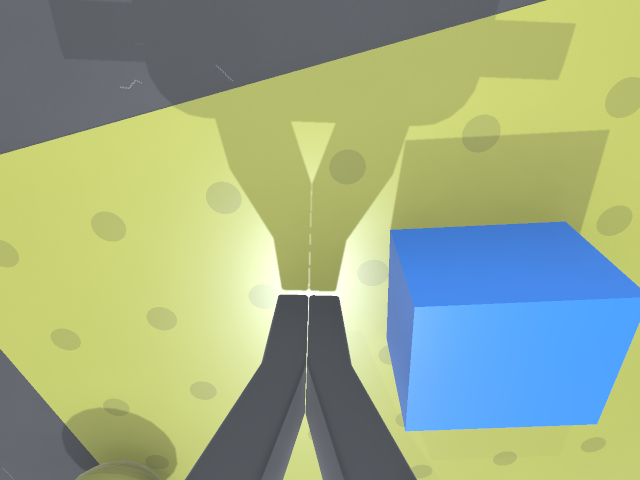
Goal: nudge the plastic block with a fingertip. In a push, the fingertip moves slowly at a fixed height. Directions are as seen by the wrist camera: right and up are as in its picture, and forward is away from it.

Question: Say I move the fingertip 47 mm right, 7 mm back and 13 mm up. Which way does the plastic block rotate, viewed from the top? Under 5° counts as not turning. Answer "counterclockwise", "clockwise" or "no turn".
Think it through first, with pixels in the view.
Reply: The push goes from [308, 321] to [461, 284].
In the view, it goes mostly right.
The center of mass is at [488, 322]. Projected to the push's height, it's at [484, 313].
The push's line passes above the center of mass.
Pushing right, above the center of mass, turns it clockwise.
Answer: clockwise

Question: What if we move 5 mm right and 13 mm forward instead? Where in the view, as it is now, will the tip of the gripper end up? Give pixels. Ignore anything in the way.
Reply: [324, 314]

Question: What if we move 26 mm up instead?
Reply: [308, 239]
